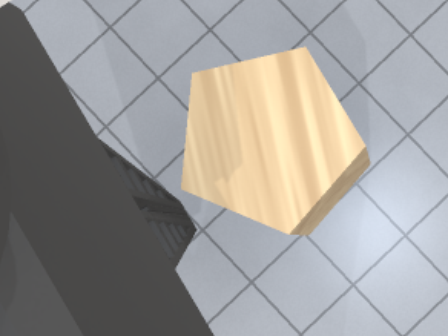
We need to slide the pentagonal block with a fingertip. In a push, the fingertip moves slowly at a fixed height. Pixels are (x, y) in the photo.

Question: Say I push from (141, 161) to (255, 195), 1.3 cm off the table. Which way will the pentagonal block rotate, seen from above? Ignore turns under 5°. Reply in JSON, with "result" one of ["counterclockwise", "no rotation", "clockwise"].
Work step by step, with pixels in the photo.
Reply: In the photo, it goes mostly right.
The center of mass is at (280, 148). Projected to the push's height, it's at (284, 151).
The push's line passes below the center of mass.
Pushing right, below the center of mass, turns it counterclockwise.
Answer: {"result": "counterclockwise"}
